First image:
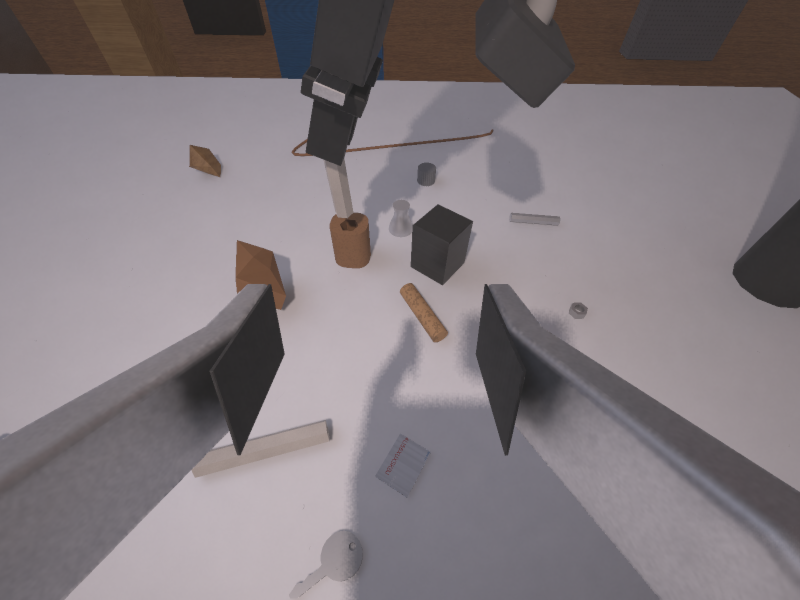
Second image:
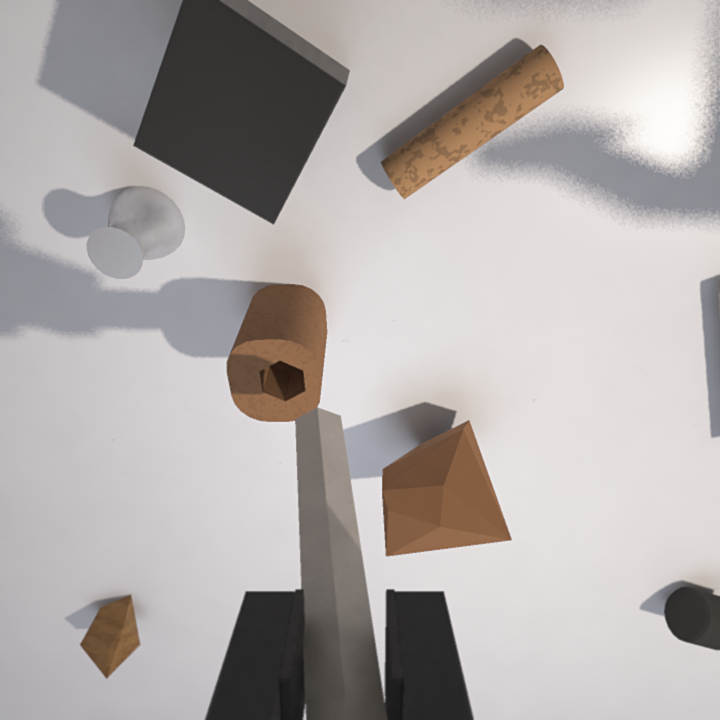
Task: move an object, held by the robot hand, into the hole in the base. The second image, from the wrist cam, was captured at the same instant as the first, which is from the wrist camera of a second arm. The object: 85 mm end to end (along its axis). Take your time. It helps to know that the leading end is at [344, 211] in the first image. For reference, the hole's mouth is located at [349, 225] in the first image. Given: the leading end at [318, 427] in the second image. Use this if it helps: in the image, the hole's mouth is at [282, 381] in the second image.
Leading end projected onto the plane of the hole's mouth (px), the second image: [323, 377]
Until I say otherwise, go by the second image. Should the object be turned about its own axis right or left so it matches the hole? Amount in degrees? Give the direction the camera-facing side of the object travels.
Left, 1 degree
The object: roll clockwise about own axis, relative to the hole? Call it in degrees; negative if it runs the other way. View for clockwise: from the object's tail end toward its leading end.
+1
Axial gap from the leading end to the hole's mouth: 25.7 mm
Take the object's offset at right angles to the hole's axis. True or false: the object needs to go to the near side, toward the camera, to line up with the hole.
False
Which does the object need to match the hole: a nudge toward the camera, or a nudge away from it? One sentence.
It needs a nudge away from the camera.
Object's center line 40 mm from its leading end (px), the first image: [336, 171]
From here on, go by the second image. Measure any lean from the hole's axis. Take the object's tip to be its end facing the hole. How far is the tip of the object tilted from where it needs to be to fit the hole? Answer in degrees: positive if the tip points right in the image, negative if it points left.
-7°
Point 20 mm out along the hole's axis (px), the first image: [346, 206]
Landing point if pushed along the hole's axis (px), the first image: [347, 235]
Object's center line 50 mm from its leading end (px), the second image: [333, 581]
